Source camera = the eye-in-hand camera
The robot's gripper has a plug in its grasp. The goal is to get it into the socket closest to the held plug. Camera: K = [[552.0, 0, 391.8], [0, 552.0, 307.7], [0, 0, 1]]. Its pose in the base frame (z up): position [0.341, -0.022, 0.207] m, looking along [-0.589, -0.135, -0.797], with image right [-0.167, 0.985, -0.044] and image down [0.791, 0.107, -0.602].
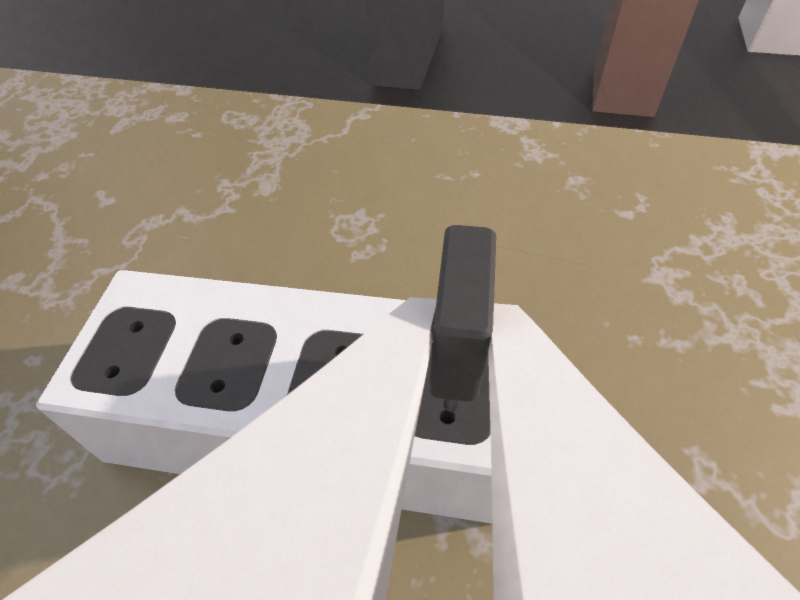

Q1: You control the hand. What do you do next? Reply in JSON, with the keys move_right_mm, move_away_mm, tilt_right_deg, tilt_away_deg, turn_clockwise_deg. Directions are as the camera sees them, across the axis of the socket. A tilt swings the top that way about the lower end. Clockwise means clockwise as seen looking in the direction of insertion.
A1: {"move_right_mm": -0.3, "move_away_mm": 0.0, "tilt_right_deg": -2, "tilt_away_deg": -1, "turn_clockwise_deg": 2}
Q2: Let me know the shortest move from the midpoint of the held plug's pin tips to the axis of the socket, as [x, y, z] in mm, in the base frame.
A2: [0.0, -0.3, 0.0]
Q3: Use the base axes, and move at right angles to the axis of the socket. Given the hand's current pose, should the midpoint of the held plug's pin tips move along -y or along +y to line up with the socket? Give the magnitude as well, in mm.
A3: -y, 0.3 mm
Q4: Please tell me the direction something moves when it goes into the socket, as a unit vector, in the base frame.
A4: [0.00, 0.00, -1.00]
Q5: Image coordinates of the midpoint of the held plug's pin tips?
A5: [452, 378]
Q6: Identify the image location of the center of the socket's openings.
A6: [450, 390]
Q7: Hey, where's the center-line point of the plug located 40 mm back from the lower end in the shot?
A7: [464, 298]
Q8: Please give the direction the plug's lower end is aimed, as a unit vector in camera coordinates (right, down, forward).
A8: [0.01, 0.62, 0.79]
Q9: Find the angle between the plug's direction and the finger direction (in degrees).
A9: 57 deg
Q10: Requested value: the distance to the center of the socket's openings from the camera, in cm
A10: 18.2 cm
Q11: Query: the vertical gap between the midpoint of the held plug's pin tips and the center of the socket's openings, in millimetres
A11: 7.5 mm
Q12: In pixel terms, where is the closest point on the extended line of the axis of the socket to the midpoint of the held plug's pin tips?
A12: [451, 378]
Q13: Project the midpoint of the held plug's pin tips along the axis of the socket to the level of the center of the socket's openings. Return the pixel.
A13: [451, 390]
